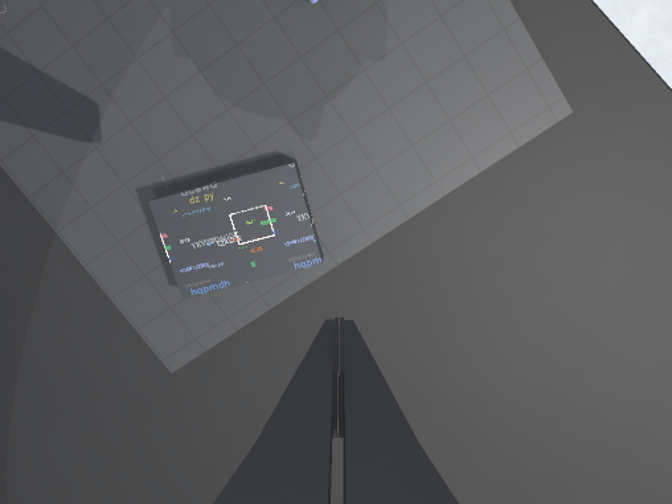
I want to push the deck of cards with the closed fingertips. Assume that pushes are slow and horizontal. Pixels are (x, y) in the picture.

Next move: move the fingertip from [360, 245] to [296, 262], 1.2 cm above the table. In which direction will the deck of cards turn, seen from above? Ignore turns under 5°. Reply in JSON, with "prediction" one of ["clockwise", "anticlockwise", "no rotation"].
{"prediction": "clockwise"}
